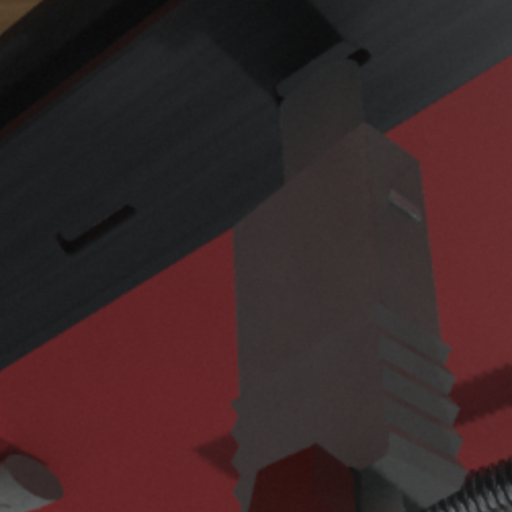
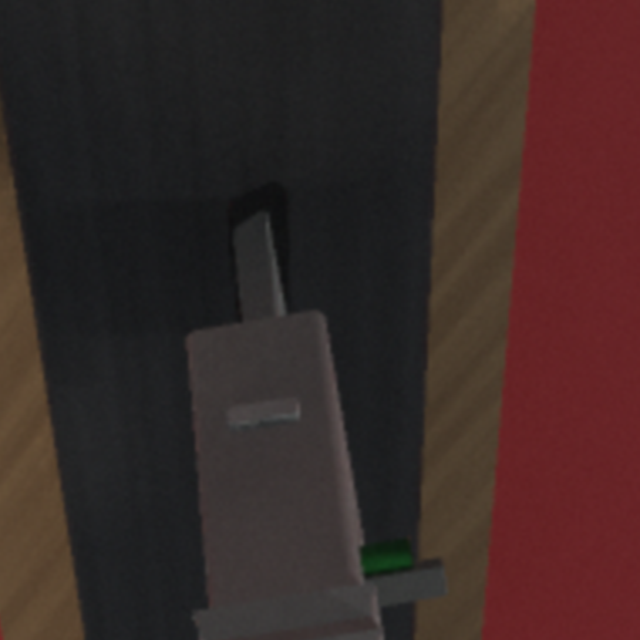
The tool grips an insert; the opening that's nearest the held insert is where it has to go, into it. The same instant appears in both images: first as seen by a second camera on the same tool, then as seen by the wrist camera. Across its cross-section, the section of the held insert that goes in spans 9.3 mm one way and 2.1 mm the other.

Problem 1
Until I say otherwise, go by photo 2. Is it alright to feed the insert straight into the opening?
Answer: Not yet. Roll the insert 7.5° clockwise, as seen from its tail end. Then push it straight in.
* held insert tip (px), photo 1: x=314, y=85
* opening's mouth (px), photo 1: x=316, y=76
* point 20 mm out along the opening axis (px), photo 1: x=330, y=247
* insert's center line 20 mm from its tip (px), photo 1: x=328, y=256
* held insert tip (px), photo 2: x=261, y=277
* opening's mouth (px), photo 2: x=259, y=262
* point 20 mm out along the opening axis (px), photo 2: x=287, y=515
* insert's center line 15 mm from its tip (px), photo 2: x=281, y=464
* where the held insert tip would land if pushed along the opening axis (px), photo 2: x=260, y=266
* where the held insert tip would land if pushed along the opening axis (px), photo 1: x=314, y=78
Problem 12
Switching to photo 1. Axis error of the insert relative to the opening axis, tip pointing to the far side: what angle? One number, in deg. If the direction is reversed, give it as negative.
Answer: 0.0
